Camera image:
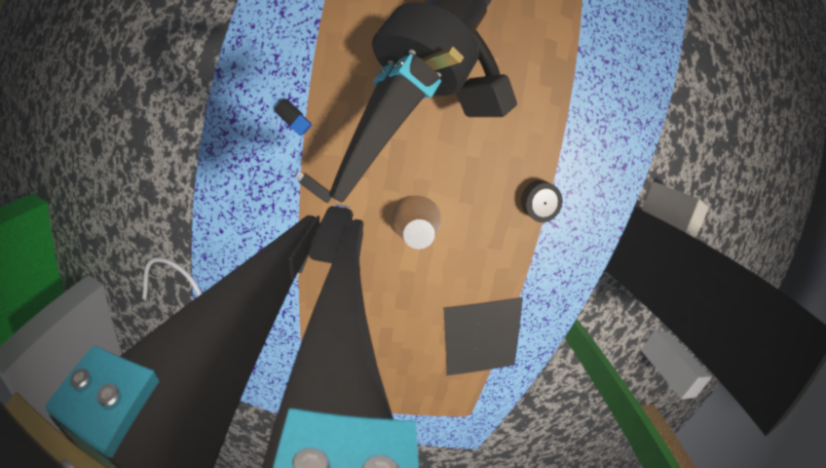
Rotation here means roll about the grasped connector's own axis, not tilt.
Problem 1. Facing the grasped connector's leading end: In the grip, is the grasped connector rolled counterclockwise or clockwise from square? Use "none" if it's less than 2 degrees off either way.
Counterclockwise

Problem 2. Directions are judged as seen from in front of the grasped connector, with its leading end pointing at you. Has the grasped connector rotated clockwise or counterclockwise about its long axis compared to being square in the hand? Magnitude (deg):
Counterclockwise, 6 degrees

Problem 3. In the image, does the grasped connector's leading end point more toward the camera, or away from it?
Away
